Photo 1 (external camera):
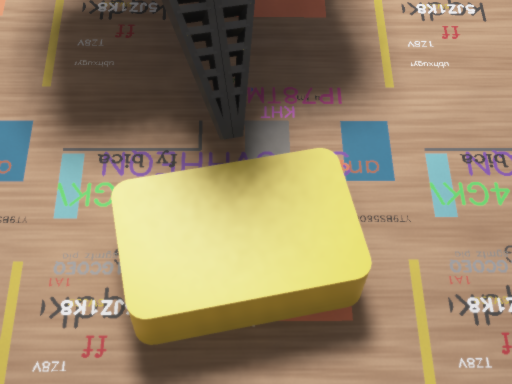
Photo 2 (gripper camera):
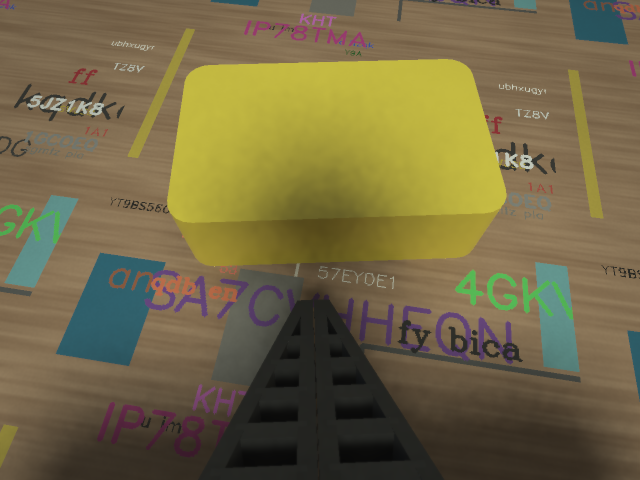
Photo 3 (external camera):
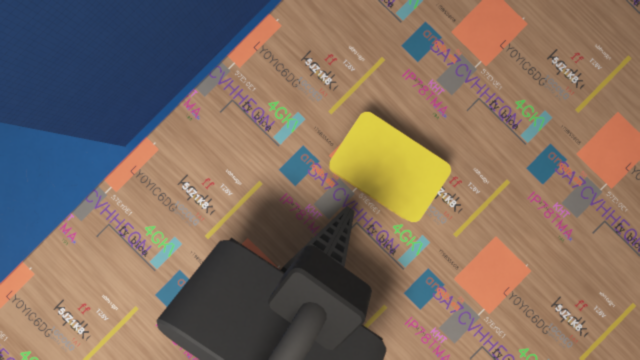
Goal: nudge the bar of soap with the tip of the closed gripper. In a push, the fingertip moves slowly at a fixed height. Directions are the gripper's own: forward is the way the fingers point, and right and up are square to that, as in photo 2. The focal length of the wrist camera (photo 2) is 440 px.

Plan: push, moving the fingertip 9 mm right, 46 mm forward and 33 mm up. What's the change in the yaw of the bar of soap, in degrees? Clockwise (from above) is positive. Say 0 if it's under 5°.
0
